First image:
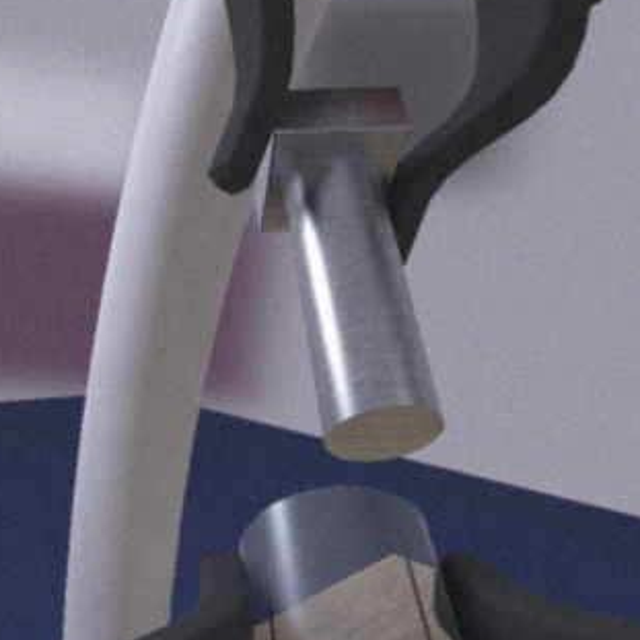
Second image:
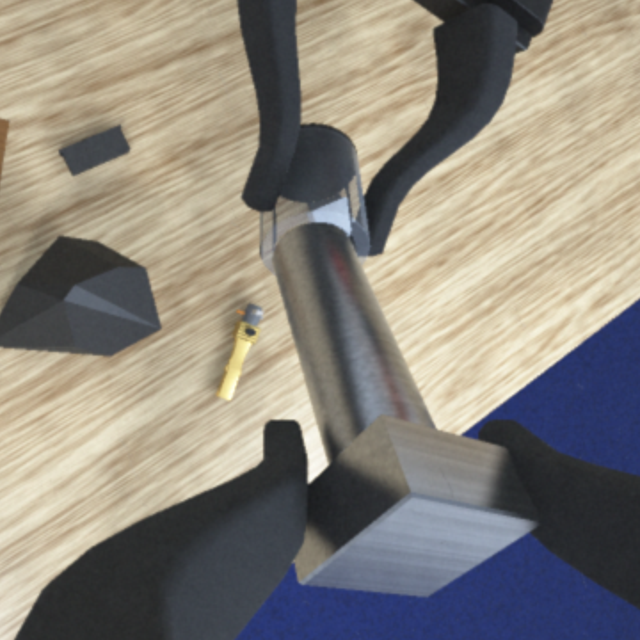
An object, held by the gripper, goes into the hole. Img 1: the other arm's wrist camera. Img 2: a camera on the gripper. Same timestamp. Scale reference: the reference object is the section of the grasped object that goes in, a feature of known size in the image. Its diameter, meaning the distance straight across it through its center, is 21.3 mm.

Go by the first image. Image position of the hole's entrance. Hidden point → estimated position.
(331, 542)
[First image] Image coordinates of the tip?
(383, 435)
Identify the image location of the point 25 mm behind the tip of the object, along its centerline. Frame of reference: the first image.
(360, 326)
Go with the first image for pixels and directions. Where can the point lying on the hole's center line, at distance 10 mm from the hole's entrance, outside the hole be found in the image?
(322, 498)
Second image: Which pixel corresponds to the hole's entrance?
(314, 251)
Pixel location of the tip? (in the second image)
(312, 256)
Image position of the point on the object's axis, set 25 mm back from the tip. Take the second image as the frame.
(335, 321)
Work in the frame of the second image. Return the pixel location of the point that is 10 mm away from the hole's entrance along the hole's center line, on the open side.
(316, 277)
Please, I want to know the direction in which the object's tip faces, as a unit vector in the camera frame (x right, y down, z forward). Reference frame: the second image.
[-0.14, -0.68, 0.72]
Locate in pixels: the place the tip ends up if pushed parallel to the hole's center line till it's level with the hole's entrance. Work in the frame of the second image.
(309, 214)
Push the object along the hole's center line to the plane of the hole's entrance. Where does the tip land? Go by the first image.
(402, 502)
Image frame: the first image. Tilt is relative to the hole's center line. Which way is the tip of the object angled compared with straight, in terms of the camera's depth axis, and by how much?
Away from the camera, 14°
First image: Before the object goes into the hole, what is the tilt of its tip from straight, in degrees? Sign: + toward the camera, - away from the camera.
-14°
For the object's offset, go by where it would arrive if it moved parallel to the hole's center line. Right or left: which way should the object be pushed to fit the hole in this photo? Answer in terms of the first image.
It should be pushed to the left.
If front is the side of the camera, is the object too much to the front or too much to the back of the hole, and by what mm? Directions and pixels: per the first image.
Too much to the front, 7.9 mm.
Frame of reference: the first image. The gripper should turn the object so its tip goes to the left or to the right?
So the tip goes to the right.
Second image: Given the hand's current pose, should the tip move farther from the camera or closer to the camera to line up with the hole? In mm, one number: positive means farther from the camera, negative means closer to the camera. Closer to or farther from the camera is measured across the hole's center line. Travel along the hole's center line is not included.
+15.4
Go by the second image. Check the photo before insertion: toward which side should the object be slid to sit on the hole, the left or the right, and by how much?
The right, 0.7 mm
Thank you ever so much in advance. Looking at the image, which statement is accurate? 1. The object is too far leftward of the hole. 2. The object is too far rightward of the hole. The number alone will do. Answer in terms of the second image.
1
